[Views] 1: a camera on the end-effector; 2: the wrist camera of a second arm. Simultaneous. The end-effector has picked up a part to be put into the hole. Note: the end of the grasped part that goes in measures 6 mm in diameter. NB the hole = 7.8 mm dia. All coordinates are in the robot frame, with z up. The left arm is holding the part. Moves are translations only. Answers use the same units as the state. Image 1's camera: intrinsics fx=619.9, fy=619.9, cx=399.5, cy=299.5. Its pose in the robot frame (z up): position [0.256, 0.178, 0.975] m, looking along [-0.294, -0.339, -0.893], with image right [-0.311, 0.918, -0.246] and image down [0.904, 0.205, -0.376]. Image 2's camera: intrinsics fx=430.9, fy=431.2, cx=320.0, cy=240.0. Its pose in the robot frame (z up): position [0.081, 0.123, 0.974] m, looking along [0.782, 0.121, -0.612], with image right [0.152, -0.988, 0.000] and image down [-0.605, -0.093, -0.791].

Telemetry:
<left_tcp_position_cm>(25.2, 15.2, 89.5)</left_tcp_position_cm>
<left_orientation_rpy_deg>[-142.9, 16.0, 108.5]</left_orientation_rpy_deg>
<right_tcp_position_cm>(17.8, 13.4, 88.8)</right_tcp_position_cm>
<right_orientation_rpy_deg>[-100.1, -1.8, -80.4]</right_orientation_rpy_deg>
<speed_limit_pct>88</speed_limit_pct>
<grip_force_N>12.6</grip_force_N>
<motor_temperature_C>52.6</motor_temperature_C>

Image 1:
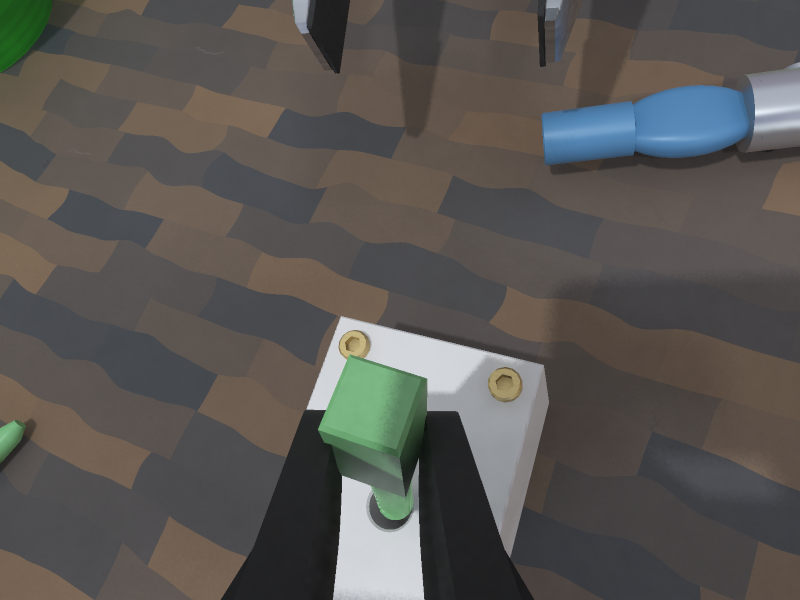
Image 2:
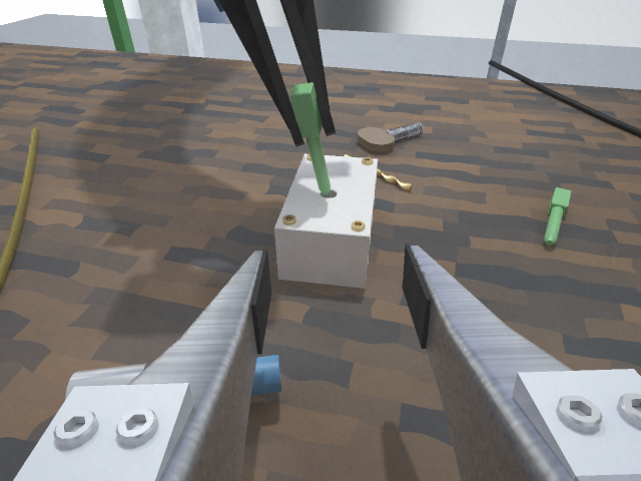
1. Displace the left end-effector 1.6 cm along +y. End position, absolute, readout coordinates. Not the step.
(25.2, 16.8, 89.5)

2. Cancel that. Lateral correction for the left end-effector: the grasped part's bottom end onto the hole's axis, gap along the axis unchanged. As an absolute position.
(25.2, 15.1, 89.5)
